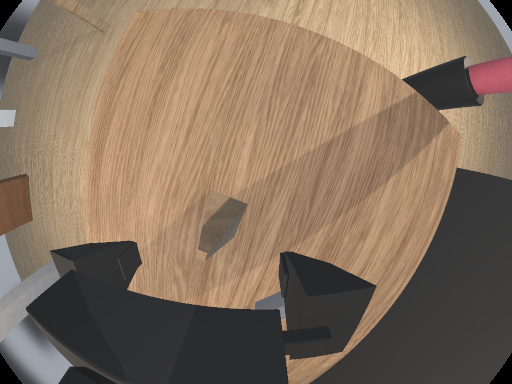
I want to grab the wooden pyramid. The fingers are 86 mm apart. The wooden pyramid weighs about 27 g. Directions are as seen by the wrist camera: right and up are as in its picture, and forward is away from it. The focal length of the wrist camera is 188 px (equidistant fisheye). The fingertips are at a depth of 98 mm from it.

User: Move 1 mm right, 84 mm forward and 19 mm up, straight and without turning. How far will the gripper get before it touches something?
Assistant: About 58 mm

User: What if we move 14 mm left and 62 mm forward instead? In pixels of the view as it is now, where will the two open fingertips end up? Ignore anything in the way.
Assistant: (163, 232) and (254, 237)

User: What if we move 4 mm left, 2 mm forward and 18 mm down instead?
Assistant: (140, 276) and (270, 290)

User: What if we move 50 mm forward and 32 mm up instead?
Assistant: (169, 199) and (272, 201)

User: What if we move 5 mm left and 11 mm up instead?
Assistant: (131, 235) and (269, 244)
